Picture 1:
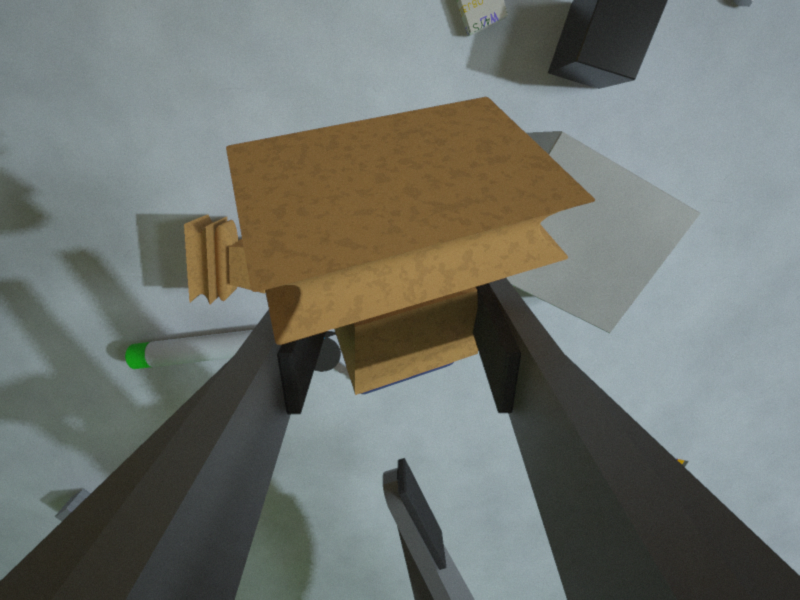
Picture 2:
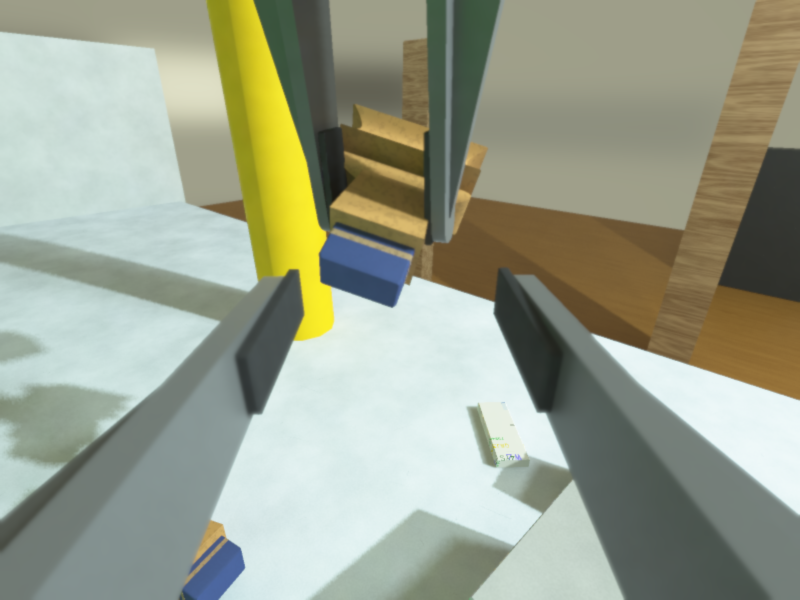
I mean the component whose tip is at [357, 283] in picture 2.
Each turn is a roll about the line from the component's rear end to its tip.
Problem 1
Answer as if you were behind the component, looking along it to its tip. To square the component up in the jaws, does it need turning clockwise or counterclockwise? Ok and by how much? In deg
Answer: 20° clockwise
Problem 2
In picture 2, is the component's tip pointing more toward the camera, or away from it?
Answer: Toward
